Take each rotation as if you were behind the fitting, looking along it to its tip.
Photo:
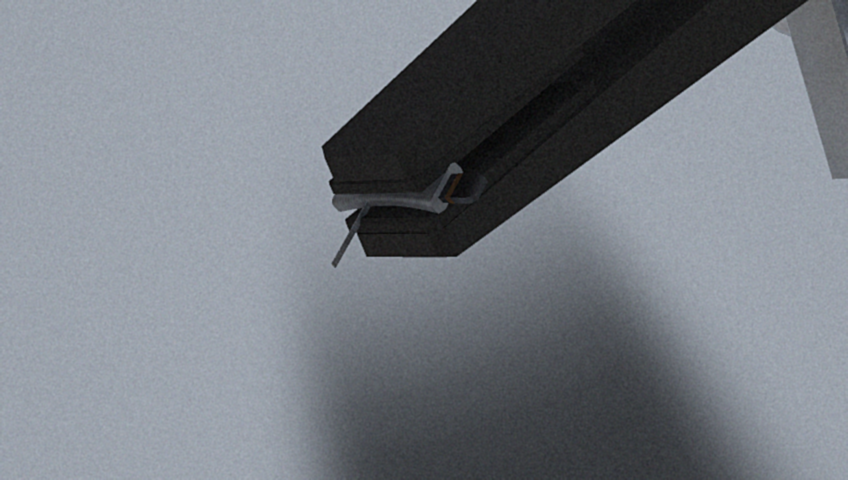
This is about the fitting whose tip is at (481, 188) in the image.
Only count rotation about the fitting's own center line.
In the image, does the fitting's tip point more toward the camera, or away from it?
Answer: Toward

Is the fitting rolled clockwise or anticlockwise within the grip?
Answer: Clockwise
